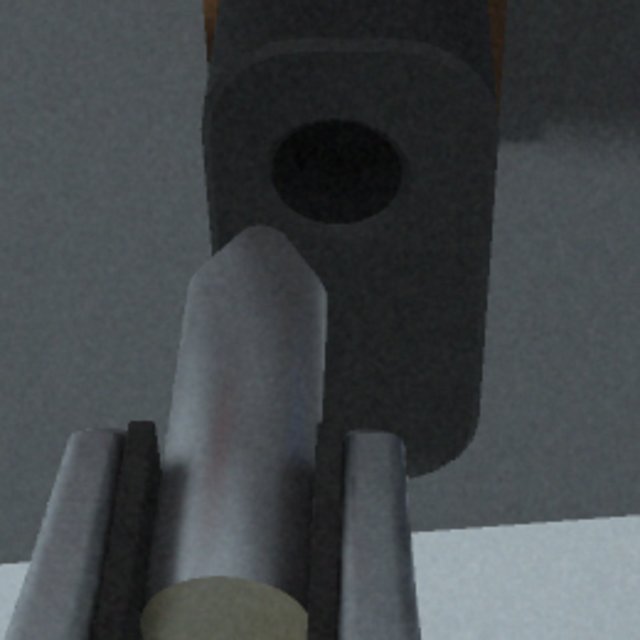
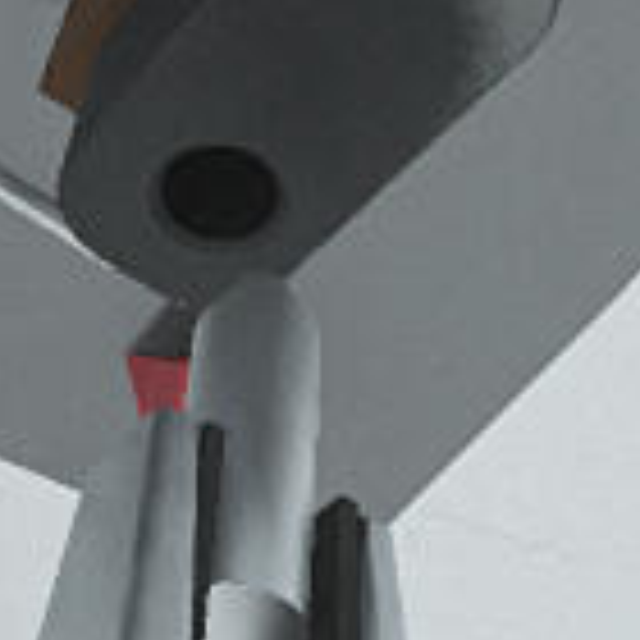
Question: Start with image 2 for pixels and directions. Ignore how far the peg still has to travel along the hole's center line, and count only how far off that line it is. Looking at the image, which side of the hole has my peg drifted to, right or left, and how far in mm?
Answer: Right, 6 mm
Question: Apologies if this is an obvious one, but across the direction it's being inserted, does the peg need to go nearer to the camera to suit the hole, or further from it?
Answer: nearer
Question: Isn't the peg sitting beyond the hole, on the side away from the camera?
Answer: Yes
